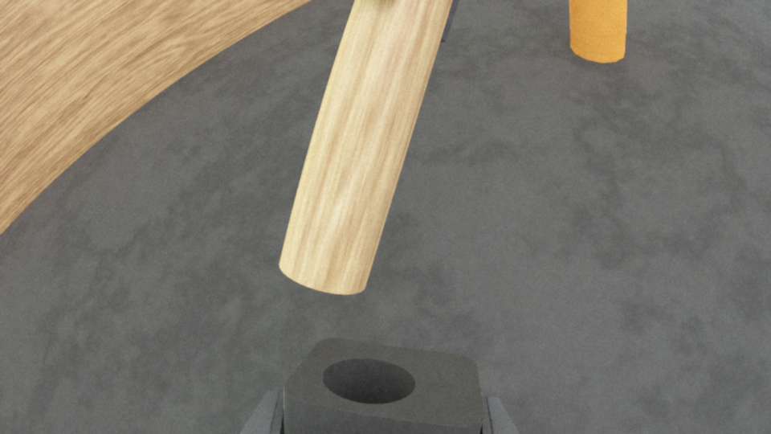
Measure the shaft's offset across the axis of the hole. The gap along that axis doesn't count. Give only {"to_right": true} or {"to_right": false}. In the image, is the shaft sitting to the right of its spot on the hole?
{"to_right": false}

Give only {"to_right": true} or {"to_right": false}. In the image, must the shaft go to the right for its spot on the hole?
{"to_right": true}

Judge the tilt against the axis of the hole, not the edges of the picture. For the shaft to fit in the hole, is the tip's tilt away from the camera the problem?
Yes

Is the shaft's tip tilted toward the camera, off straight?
No.

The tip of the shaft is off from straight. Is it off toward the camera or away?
away

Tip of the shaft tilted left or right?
Left

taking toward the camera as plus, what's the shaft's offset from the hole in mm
-10.7 mm

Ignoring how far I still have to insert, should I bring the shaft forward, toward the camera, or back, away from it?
I should bring it forward.
